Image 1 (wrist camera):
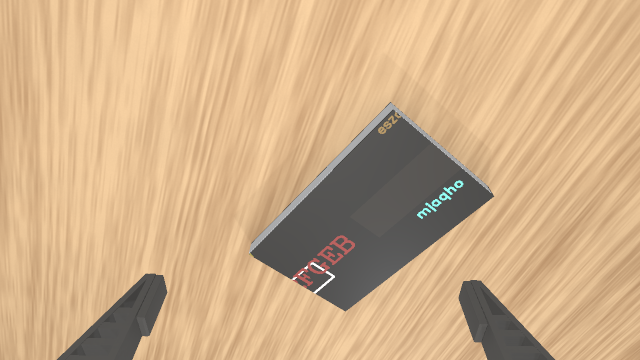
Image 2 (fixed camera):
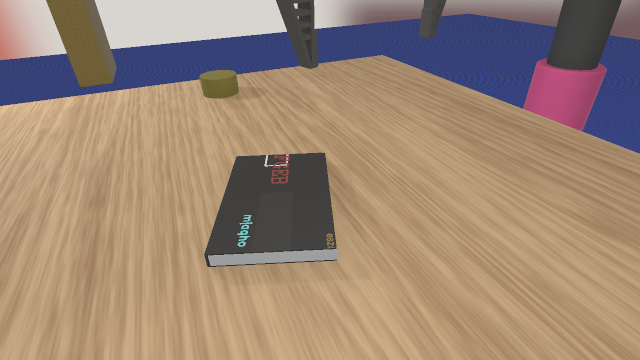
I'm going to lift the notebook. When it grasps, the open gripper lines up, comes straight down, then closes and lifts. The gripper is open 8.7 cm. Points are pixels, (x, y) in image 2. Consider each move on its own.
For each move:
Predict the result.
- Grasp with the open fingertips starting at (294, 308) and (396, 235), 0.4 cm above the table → The fingers miss it, and close on air.
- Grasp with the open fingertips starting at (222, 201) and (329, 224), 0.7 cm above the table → A finger hits the notebook on the way in.
